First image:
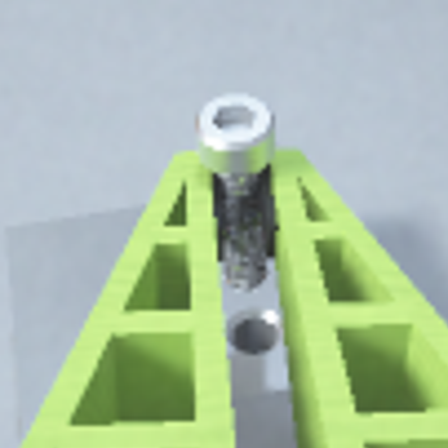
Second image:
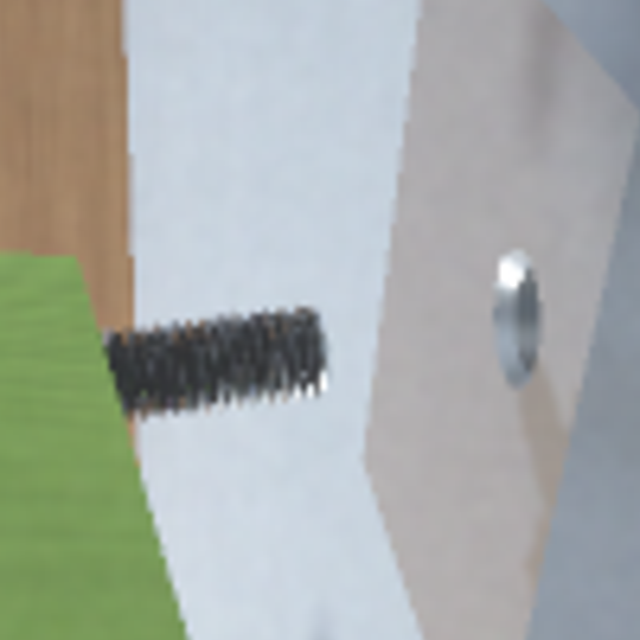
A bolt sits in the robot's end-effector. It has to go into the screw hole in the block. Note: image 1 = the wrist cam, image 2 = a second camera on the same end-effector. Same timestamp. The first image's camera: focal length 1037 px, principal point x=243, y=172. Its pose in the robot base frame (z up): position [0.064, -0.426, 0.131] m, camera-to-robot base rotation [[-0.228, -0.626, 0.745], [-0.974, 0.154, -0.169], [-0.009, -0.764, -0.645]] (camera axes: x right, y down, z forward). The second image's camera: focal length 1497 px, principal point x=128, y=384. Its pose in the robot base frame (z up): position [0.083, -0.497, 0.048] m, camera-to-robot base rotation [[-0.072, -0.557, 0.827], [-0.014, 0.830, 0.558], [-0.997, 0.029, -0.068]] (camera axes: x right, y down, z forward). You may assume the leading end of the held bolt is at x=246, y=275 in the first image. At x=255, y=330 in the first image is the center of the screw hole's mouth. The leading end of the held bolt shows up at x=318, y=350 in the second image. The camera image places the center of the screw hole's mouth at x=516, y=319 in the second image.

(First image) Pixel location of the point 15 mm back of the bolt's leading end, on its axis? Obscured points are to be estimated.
x=240, y=199

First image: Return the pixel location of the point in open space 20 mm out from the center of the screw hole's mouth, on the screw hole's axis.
x=254, y=228

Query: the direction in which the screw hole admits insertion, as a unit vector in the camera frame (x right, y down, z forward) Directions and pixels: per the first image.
[0.01, 0.76, 0.64]

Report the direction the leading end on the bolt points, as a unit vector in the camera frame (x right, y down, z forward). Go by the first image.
[0.05, 0.70, 0.71]

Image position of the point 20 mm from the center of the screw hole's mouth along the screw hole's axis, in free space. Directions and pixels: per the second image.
x=194, y=328

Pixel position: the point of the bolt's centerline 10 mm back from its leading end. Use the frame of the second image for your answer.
x=157, y=370

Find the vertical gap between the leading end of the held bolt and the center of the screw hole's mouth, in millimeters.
12.4

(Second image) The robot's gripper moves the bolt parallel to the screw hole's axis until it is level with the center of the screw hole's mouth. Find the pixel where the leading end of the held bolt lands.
x=515, y=345

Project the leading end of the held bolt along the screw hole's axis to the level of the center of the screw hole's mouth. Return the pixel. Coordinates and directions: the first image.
x=246, y=336

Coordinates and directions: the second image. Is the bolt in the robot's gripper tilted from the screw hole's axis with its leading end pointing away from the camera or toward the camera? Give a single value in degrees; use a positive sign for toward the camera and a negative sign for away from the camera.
-2

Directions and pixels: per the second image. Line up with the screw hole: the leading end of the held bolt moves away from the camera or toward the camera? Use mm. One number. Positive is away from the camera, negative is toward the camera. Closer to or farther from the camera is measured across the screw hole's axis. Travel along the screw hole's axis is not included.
-0.2

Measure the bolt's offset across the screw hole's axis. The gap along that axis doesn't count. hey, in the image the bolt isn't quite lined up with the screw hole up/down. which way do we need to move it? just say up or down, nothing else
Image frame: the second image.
up

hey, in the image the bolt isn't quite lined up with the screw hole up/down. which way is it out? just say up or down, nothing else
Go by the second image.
down

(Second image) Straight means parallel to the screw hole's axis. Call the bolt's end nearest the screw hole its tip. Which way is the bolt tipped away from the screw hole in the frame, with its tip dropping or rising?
rising

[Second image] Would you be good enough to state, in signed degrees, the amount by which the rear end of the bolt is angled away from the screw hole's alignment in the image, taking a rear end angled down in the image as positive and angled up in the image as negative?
+5°

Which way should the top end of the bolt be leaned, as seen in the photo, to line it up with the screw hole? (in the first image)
Right
